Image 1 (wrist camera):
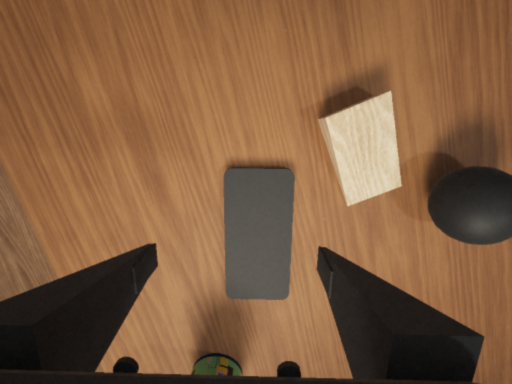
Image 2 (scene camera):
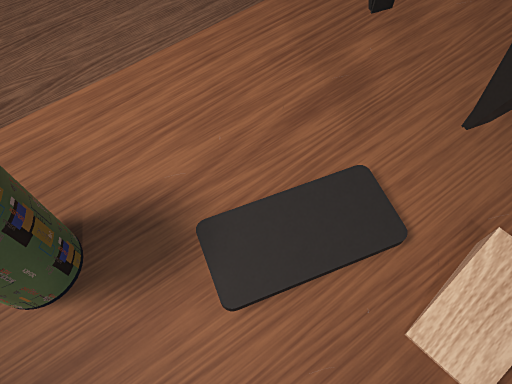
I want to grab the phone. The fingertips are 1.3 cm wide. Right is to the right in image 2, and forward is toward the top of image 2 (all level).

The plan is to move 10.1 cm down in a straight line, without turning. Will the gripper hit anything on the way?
No.
